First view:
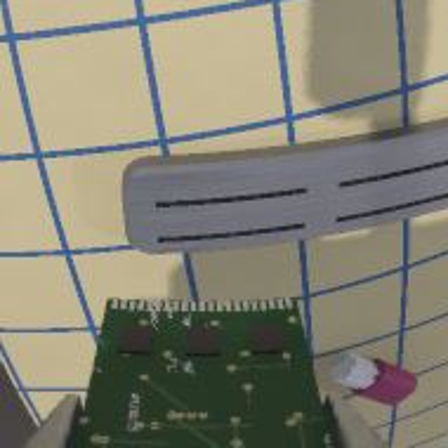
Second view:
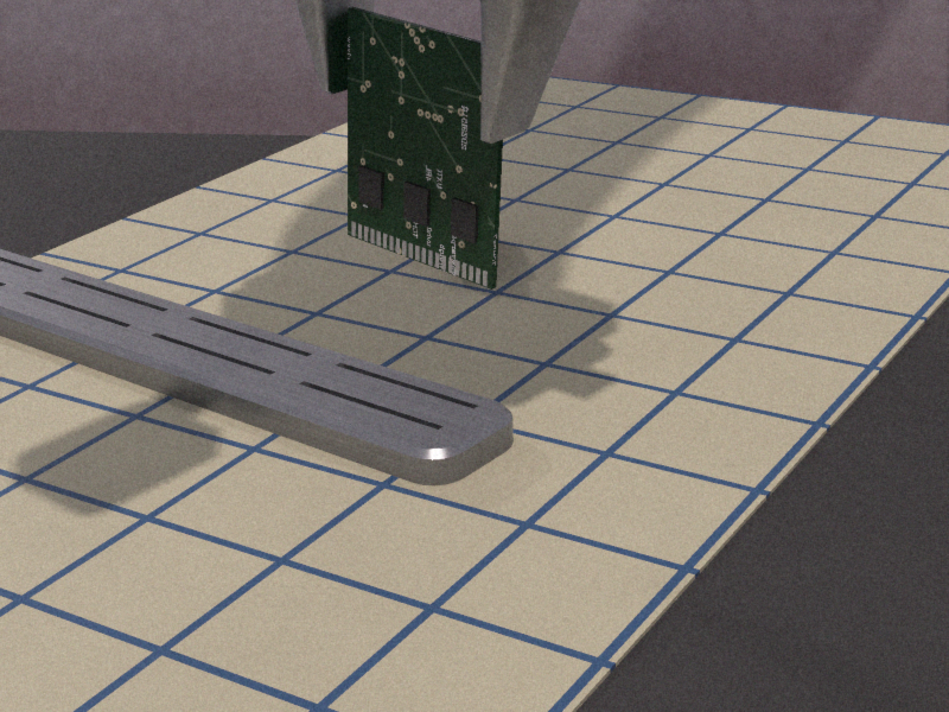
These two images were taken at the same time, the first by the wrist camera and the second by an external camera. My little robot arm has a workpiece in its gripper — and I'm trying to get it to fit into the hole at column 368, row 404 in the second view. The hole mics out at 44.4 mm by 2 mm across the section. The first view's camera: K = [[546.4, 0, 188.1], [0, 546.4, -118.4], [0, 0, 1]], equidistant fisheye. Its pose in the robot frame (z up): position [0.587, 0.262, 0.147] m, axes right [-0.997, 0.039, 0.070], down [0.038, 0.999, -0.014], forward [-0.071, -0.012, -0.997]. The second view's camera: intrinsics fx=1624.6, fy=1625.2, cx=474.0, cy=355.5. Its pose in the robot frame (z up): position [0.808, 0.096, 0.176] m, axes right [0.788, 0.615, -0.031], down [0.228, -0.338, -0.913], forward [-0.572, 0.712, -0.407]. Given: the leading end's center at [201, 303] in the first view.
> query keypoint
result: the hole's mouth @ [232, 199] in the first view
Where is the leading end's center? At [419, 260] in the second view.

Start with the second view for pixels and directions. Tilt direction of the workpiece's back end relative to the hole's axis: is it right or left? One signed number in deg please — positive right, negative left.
4
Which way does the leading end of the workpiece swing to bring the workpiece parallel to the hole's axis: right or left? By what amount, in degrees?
right, 4°
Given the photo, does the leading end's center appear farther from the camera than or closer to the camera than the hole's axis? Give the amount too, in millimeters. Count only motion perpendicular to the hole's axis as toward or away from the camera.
closer, 3.4 mm
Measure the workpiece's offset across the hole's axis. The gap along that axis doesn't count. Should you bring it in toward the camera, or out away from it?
Out away from it
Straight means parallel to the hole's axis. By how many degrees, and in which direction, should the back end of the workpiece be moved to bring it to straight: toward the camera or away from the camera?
3°, away from the camera
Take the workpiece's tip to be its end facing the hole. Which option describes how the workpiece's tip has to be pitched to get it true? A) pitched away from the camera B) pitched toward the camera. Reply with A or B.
B
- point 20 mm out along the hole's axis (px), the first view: [243, 238]
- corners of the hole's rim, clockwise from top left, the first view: [155, 202], [307, 187], [307, 193], [155, 207]
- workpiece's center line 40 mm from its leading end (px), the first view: [203, 435]
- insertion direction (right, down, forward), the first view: [-0.07, 0.01, 1.00]
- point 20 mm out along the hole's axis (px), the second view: [363, 327]
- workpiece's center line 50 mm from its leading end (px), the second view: [424, 46]
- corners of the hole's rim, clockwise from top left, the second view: [298, 383], [304, 381], [443, 426], [438, 429]
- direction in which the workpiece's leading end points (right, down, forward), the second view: [-0.03, 0.89, 0.45]
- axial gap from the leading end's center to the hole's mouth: 37.1 mm
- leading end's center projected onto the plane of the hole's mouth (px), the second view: [426, 407]
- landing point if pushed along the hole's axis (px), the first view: [190, 220]
